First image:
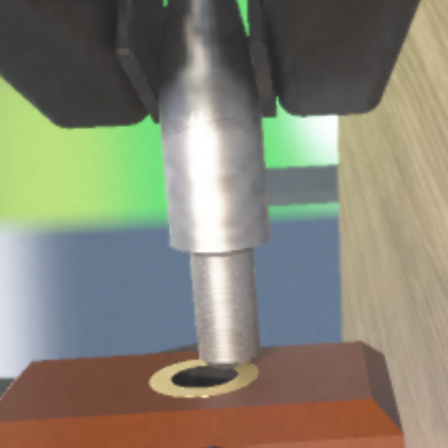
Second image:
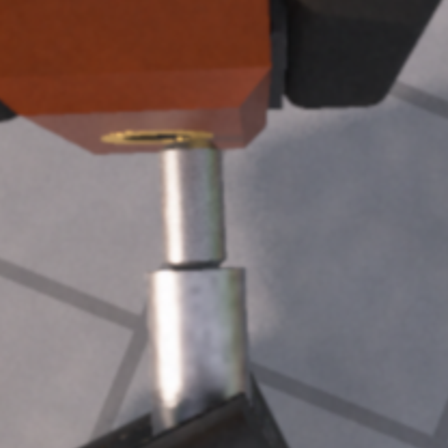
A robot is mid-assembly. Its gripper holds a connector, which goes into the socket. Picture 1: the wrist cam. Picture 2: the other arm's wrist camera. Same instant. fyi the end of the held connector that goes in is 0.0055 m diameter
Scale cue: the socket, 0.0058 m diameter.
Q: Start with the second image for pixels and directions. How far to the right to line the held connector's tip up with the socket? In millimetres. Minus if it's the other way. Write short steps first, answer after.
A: Tip at (189, 142), socket at (157, 137)
Gap along the axis ≈ 0.4 mm
Pushed straight in, it lands at (189, 138)
Its miss has a component of 31.9 px to the right
Scale that way ≈ 11.8 px/mm
Offset = 31.9 / 11.8 = 2.7 mm
So: -2.7
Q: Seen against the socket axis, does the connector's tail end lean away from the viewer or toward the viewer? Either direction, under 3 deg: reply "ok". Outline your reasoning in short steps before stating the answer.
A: If it were straight, the connector would be seen about 84° from end-on
It's seen about 84° from end-on
Its tail end leans 84 - 84 = 0°
So: ok
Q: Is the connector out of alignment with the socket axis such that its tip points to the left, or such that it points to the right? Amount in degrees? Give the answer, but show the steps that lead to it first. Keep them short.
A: Tip at (189, 142)
20 mm back along its center line: (200, 374)
If it were straight, that would be at (200, 374)
The difference has a component of 0.0 px to the right
At about 11.67 px/mm, that's 0.0 / 11.67 = 0.0 mm
Its tail end leans asin(0.0 / 20) = 0° that way
So: 0 deg
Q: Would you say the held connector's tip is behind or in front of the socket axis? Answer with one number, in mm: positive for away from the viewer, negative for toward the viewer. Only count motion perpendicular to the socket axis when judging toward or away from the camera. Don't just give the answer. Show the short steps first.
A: The second image: tip at (189, 142), socket at (157, 137)
The first image: tip at (230, 361), socket at (204, 376)
Let g be the gap along the axis, d the offset away from the second image's camera, and s the offset to the right in the second image
s ≈ 2.7 mm
In the second image it looks 0.6 mm out along the axis: 0.99 g + 0.11 d = 0.6
In the first image it looks 2.4 mm across the axis (right is positive): 0.98 d + 0.2 s = 2.4
Solving: g = 0.4 mm, d = 1.9 mm
So: 1.9
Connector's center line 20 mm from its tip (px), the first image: (212, 136)
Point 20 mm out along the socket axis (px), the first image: (184, 146)
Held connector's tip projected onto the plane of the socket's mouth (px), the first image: (230, 365)
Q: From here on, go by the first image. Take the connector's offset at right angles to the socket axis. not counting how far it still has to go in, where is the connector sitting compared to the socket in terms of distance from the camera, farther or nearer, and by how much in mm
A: farther, 2.3 mm
